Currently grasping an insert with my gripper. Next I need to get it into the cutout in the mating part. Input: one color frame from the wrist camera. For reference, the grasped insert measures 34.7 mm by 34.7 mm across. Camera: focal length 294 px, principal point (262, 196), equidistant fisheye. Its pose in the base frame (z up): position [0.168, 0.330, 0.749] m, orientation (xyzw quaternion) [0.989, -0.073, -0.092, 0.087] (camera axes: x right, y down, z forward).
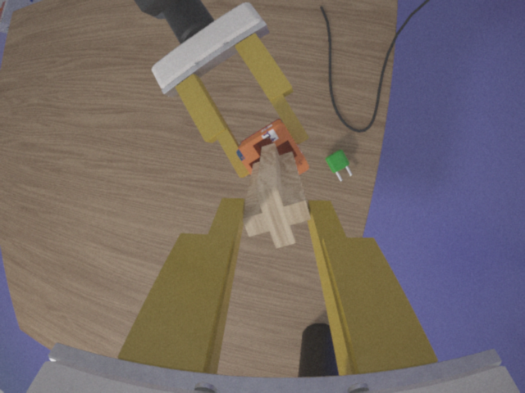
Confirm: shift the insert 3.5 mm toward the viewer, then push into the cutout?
Not yet. Turn the insert 14° anticlockwise, as seen from its tail end. Then make that move, and push it straight in.
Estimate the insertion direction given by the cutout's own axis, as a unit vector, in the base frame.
[-0.12, 0.22, -0.97]
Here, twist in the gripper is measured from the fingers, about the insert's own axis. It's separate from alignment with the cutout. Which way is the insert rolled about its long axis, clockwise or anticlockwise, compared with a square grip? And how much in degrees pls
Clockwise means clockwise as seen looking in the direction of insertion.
Anticlockwise, 19°
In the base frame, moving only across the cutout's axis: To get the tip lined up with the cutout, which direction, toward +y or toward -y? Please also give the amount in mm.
+y, 3.5 mm
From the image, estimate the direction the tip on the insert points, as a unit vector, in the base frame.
[-0.10, 0.22, -0.97]
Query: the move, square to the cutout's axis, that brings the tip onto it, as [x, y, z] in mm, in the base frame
[-0.8, 3.5, 0.9]
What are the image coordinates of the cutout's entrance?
(273, 159)
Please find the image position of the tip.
(274, 163)
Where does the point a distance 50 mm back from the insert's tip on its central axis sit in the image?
(275, 183)
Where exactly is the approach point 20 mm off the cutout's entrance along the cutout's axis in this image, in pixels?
(273, 166)
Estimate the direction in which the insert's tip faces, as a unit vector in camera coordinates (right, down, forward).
[0.03, -0.38, 0.92]
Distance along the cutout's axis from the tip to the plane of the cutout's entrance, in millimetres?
Unclear from this far: about 0 to 9 mm. A closer look would help.
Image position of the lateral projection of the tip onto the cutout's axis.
(273, 159)
